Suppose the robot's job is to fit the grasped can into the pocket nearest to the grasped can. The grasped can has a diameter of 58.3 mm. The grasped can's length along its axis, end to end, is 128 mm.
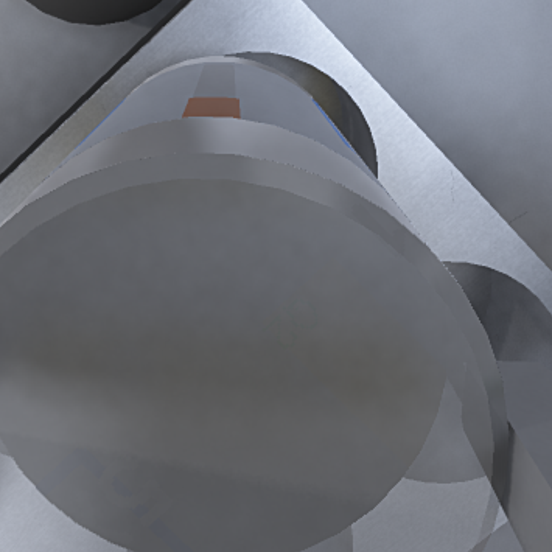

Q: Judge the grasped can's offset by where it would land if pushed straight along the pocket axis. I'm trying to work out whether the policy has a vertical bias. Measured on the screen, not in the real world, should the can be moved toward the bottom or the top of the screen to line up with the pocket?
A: Bottom
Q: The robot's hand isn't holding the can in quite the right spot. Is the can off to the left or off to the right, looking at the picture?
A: It's off to the left.
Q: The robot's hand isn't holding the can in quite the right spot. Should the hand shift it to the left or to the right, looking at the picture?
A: It should shift it to the right.
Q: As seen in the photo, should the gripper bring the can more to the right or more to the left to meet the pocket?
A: It should bring it more to the right.
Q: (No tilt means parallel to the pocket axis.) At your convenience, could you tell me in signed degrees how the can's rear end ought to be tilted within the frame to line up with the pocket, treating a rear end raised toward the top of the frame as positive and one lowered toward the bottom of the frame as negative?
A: -2°
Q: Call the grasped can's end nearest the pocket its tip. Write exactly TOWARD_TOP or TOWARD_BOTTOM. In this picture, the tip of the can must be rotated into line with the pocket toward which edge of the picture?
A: TOWARD_TOP
